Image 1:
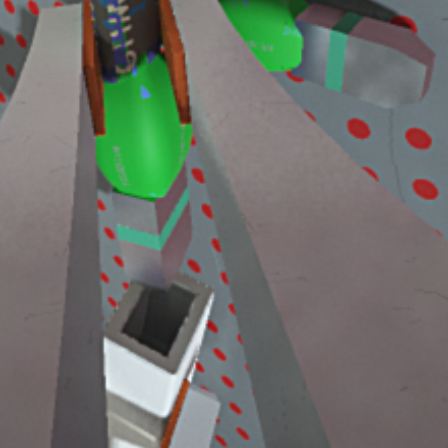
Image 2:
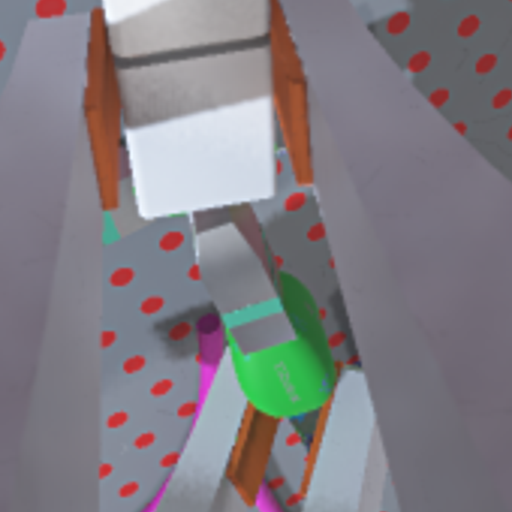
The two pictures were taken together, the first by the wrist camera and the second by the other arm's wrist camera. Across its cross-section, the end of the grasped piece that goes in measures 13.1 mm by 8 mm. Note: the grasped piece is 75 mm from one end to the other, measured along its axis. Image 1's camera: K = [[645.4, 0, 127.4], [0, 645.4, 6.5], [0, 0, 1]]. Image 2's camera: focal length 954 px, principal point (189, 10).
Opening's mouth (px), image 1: (159, 311)
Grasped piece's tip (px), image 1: (162, 274)
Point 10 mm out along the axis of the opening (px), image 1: (166, 279)
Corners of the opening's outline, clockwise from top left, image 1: (153, 271), (196, 293), (167, 356), (120, 330)
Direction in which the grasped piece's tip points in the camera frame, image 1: [0.12, 0.90, 0.42]
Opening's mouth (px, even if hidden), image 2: (196, 145)
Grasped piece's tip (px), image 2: (209, 205)
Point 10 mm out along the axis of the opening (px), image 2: (202, 200)
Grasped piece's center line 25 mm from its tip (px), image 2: (261, 309)
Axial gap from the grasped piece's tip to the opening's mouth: 11 mm
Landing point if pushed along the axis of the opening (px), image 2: (203, 144)
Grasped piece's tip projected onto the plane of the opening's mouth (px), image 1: (155, 309)
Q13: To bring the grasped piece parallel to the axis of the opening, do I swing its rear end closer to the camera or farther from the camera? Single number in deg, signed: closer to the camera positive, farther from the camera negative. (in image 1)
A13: 4
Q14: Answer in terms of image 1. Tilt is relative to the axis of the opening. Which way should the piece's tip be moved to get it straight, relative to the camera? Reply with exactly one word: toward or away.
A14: away
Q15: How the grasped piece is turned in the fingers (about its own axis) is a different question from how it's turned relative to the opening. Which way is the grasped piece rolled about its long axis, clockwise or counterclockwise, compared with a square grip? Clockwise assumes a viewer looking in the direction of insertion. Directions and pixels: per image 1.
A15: Clockwise
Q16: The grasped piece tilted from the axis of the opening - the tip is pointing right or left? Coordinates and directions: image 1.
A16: Right
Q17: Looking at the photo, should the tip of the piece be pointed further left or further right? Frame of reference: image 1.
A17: It should be pointed further left.
